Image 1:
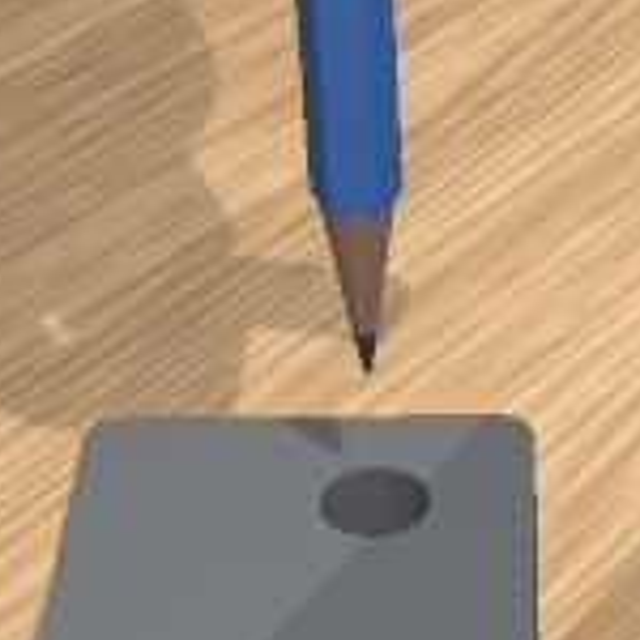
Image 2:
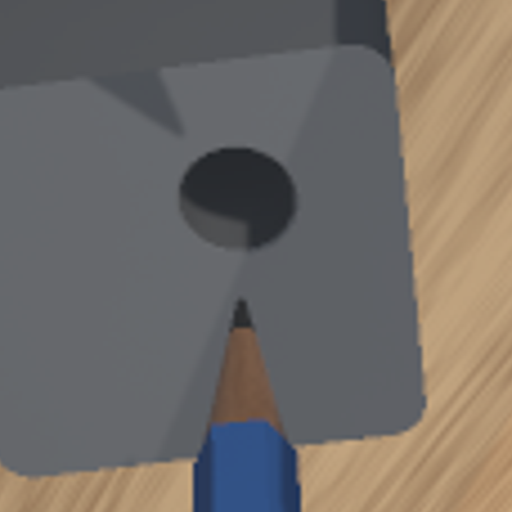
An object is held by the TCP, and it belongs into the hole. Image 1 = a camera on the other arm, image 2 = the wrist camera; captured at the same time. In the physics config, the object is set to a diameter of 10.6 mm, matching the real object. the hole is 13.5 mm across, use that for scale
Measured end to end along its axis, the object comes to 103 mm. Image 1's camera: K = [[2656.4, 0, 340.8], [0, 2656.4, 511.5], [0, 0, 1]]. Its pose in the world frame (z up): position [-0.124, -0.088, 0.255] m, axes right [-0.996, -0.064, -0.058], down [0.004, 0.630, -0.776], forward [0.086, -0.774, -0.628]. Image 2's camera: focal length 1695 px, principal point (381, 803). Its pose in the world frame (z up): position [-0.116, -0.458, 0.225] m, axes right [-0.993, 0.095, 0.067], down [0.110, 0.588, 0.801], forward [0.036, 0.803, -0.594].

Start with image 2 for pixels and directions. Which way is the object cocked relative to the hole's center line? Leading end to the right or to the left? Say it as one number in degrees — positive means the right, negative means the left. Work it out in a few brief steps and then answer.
Leading end at (241, 302)
30 mm back along its center line: (247, 492)
If it were straight, that would be at (246, 492)
The difference has a component of 0.1 px to the right
At about 10.12 px/mm, that's 0.1 / 10.12 = 0.0 mm
Its back end leans asin(0.0 / 30) = 0° that way
Answer: 0
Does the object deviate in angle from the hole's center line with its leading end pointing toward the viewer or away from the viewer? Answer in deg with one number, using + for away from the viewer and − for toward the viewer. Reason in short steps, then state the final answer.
If it were straight, the object would be seen about 37° from end-on
It's seen about 37° from end-on
Its back end leans 37 - 37 = 0°
Answer: 0
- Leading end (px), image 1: (367, 370)
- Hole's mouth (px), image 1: (373, 499)
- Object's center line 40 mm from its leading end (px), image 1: (349, 74)
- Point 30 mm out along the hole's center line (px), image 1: (361, 298)
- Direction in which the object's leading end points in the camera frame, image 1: [0.06, 0.78, 0.63]
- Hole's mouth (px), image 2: (237, 201)
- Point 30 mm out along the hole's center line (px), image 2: (241, 368)
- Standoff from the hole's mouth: 19.3 mm
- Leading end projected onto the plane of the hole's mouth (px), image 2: (238, 198)
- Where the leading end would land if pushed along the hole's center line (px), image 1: (375, 498)
